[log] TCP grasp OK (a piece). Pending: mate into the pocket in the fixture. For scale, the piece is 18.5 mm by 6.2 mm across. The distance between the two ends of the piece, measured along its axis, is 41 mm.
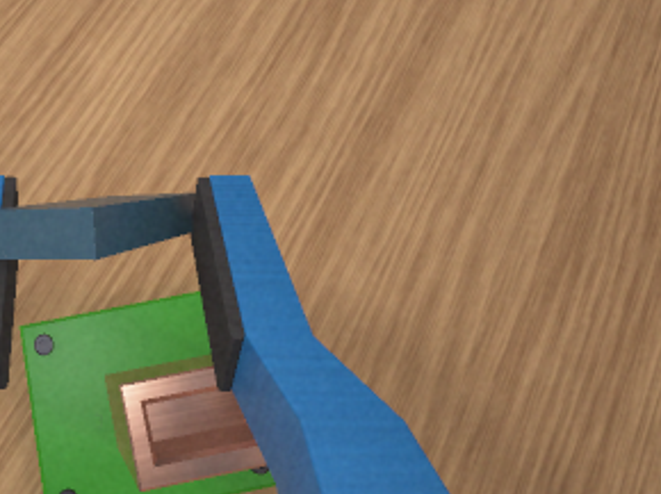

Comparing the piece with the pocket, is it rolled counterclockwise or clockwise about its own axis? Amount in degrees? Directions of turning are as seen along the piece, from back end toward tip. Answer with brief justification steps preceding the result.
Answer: Across its tip, its midline runs from (153, 194) to (156, 229)
Matched to the pocket, that would run from (150, 194) to (159, 229)
So it's rolled about 11° clockwise
Final answer: Clockwise, 11°
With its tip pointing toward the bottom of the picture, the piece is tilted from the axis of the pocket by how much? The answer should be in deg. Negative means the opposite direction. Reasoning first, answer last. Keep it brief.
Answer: Tip at (154, 211)
30 mm back along its center line: (71, 226)
If it were straight, that would be at (179, 169)
The difference has a component of 49.3 px toward the bottom of the picture
At about 7.19 px/mm, that's 49.3 / 7.19 = 6.9 mm
Its back end leans asin(6.9 / 30) = 13° that way, so its tip points toward the top of the picture
Final answer: -13
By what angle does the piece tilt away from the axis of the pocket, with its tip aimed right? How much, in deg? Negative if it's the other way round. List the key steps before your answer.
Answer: Tip at (154, 211)
30 mm back along its center line: (71, 226)
If it were straight, that would be at (179, 169)
The difference has a component of 107.7 px left
At about 7.17 px/mm, that's 107.7 / 7.17 = 15.0 mm
Its back end leans asin(15.0 / 30) = 30° that way, so its tip points right
Final answer: +30
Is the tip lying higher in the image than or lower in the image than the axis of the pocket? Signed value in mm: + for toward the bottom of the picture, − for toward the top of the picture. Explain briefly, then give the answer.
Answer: Tip at (154, 211), pocket at (211, 420)
Gap along the axis ≈ 6.6 mm
Pushed straight in, it lands at (150, 218)
Its miss has a component of 201.3 px toward the top of the picture
Scale that way ≈ 6.08 px/mm
Offset = 201.3 / 6.08 = 33.1 mm
Final answer: -33.1
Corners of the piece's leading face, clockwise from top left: (107, 196), (202, 192), (206, 228), (109, 230)
